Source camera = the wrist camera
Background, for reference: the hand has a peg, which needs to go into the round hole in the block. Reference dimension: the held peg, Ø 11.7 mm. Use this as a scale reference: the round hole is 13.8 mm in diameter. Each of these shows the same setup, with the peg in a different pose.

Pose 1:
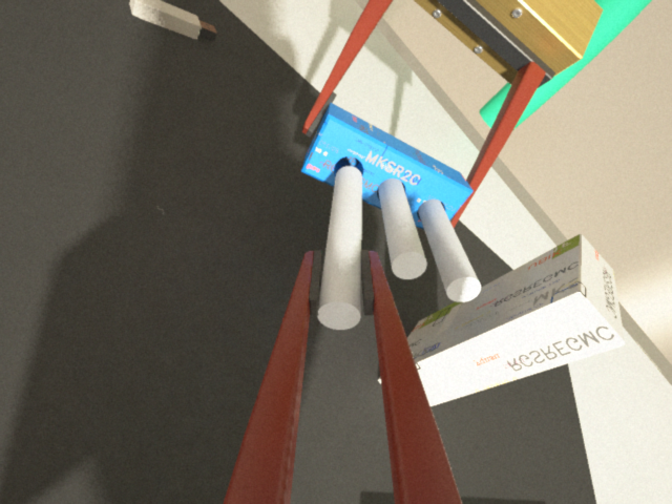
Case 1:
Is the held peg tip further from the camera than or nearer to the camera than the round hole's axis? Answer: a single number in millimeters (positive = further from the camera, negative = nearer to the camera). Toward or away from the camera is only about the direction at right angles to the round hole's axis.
0.7
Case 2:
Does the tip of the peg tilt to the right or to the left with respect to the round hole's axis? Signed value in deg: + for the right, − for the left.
2

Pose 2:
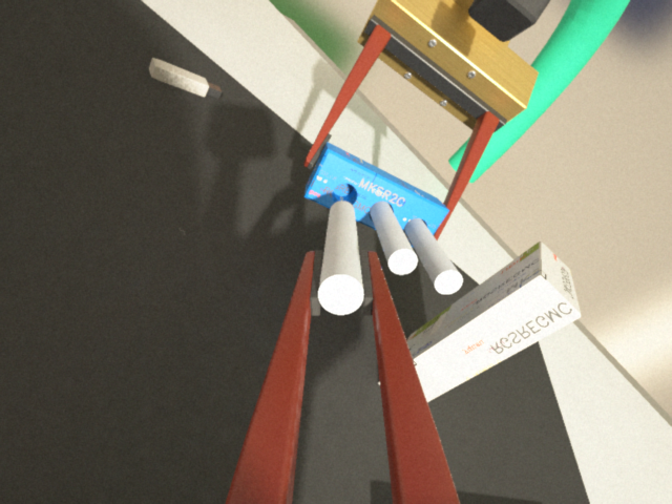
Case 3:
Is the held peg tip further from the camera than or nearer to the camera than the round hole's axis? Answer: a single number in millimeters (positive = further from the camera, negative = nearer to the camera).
-1.0
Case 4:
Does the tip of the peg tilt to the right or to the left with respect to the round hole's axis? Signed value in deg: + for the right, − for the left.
2

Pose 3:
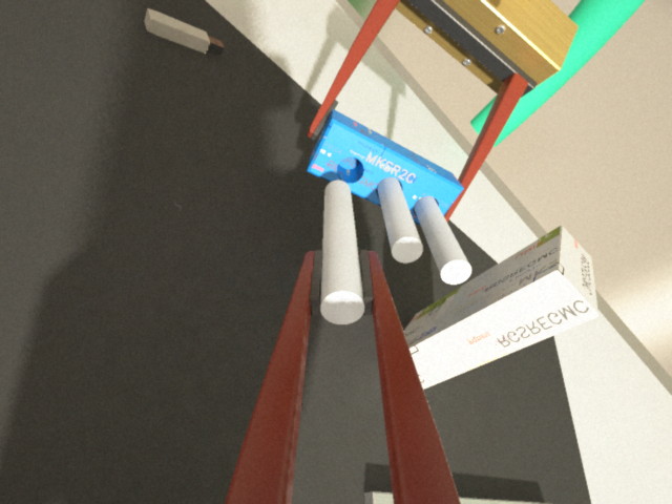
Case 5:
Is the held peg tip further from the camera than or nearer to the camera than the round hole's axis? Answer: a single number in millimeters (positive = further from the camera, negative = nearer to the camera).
2.4
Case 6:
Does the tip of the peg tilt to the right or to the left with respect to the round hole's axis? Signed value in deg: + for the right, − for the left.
-1

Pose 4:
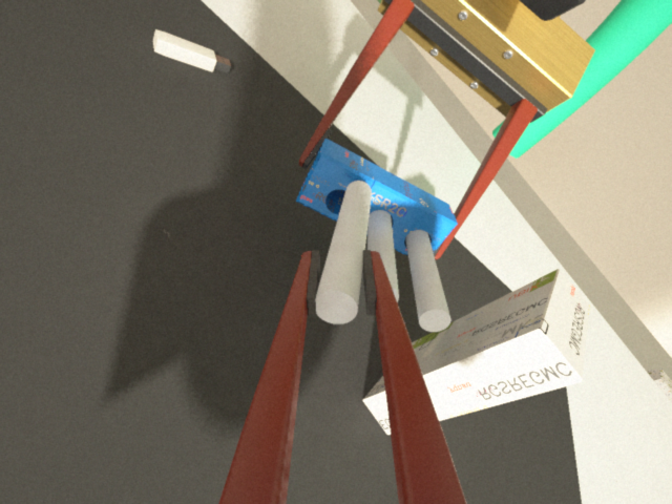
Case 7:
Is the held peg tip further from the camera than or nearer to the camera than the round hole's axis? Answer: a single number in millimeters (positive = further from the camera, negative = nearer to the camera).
-10.2
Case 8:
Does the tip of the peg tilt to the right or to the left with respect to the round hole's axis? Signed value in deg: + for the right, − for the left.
3

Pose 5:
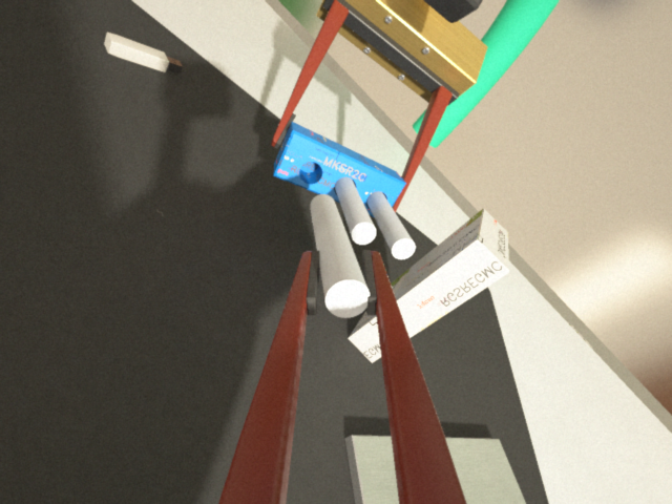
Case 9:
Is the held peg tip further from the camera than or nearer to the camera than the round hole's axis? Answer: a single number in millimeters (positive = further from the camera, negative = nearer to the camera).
-1.4

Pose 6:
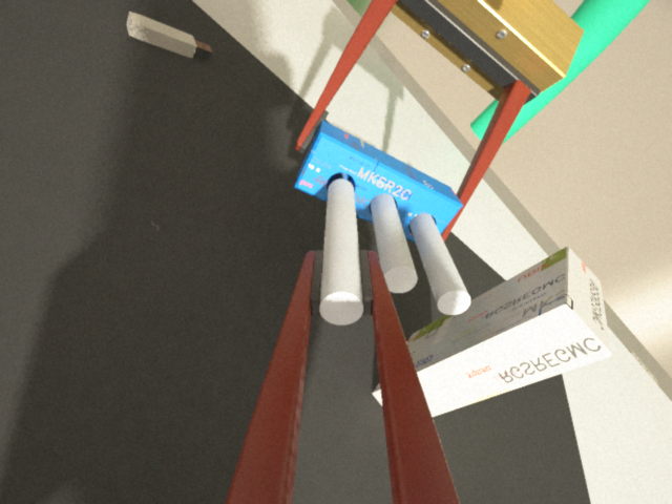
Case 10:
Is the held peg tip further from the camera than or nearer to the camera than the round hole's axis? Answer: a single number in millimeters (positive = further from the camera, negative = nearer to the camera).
0.0
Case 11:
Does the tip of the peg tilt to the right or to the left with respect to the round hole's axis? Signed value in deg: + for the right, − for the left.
0

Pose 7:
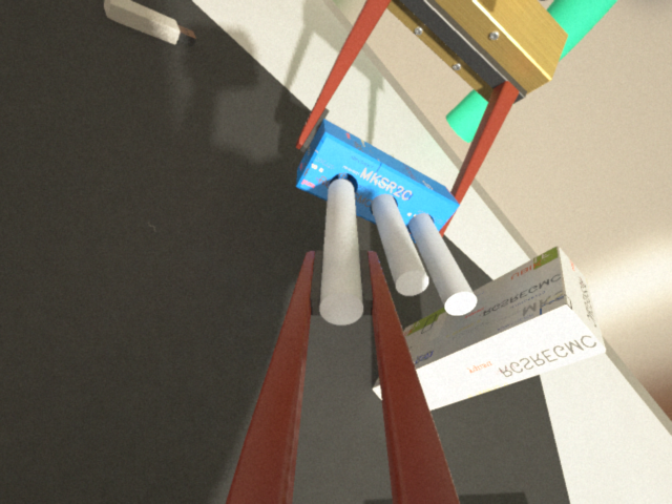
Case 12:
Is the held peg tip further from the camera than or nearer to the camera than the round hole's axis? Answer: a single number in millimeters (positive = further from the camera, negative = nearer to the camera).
-0.4
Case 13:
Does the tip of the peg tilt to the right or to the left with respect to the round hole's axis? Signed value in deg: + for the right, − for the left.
4

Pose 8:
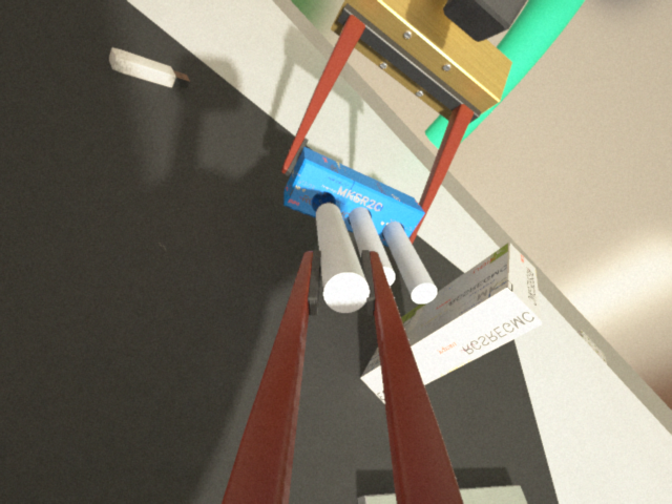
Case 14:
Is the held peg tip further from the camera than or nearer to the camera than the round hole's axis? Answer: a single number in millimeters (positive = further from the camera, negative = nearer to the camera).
-6.7
